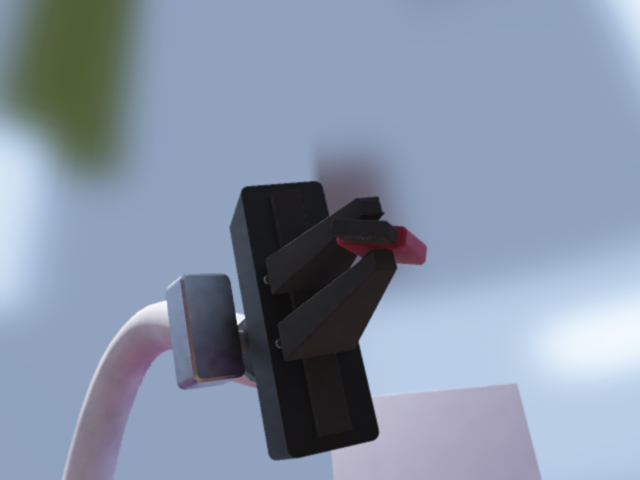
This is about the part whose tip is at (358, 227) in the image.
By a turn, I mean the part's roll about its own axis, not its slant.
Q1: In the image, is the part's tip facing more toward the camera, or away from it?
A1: Toward
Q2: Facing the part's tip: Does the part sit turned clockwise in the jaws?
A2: Yes
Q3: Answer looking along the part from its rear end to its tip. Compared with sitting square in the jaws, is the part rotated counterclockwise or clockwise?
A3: Counterclockwise
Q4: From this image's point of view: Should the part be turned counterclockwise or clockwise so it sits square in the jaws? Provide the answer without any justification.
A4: Counterclockwise
